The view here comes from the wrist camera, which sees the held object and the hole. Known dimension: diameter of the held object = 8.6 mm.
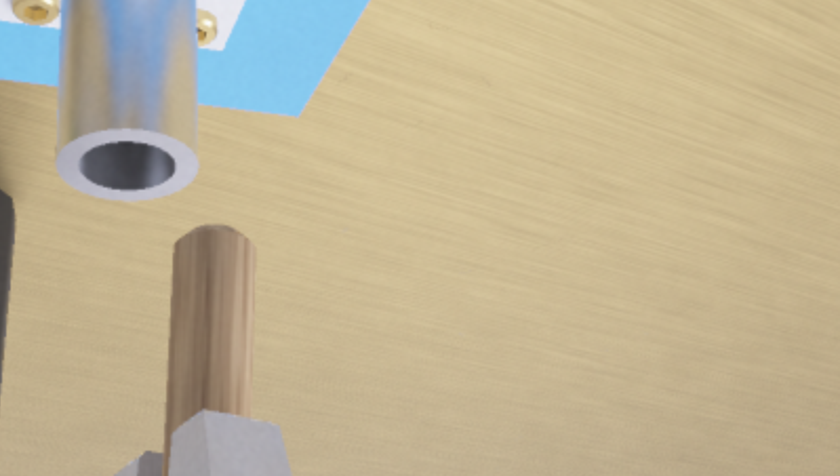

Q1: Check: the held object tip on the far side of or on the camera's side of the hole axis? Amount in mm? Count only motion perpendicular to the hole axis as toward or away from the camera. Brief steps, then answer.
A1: Leading end at (215, 236), hole at (127, 166)
Gap along the axis ≈ 10.6 mm
Pushed straight in, it lands at (213, 145)
Its miss has a component of 20.8 px towards the camera
Scale that way ≈ 4.73 px/mm
Offset = 20.8 / 4.73 = 4.4 mm
Answer: camera's side, 4.4 mm
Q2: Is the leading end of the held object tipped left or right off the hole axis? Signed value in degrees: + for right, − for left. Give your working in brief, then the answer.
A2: Leading end at (215, 236)
10 mm back along its center line: (211, 325)
If it were straight, that would be at (216, 326)
The difference has a component of 4.6 px left
At about 9.86 px/mm, that's 4.6 / 9.86 = 0.5 mm
Its tail end leans asin(0.5 / 10) = 3° that way, so its leading end points right
Answer: 3
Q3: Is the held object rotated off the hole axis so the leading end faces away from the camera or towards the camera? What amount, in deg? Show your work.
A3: If it were straight, the held object would be seen about 64° from end-on
It's seen about 62° from end-on
Its tail end leans 64 - 62 = 2° towards the camera, so its leading end points away from the camera
Answer: away, 2 deg
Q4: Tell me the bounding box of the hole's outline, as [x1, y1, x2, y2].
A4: [78, 141, 175, 190]
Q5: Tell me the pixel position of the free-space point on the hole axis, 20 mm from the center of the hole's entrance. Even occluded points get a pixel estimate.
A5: (125, 336)
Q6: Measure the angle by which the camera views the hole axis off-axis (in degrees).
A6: 61 deg
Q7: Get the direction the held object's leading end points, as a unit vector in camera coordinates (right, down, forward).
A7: [0.05, -0.95, 0.31]
